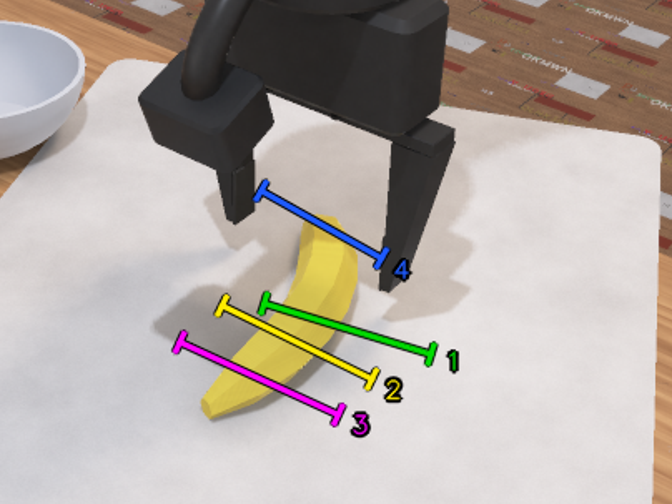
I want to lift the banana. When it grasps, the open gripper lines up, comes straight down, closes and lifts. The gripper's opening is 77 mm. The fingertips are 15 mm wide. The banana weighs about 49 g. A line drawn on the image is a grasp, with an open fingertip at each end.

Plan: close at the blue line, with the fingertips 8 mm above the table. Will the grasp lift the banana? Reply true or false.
false
